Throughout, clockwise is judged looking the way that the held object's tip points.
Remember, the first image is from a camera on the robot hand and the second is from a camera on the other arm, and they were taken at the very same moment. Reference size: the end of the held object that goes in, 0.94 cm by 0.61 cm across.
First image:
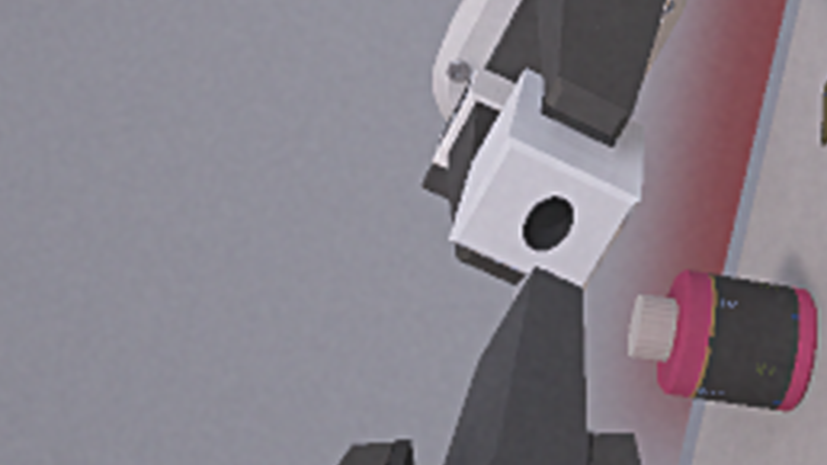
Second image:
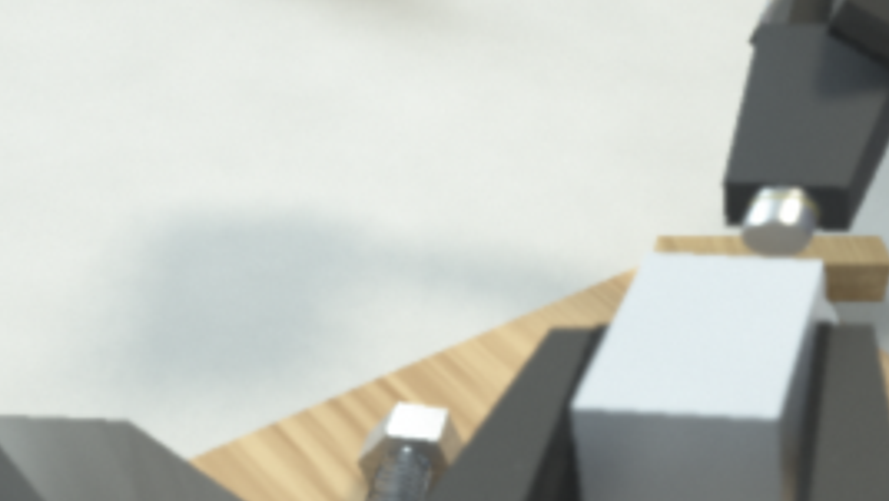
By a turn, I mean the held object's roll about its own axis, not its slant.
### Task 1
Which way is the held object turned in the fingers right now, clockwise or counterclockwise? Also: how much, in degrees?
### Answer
clockwise, 31°
